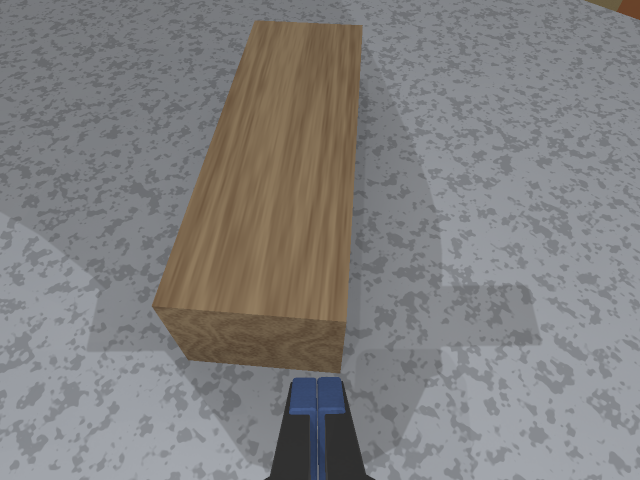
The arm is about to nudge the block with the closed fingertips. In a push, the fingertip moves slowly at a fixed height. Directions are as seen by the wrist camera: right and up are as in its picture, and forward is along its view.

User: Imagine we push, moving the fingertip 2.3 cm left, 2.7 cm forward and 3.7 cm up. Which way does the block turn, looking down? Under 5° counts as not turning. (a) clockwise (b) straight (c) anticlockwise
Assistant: a

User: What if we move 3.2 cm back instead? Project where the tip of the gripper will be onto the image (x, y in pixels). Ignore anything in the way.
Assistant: (316, 467)

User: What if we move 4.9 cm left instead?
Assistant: (156, 409)

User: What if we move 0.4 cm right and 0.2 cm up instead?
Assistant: (331, 401)
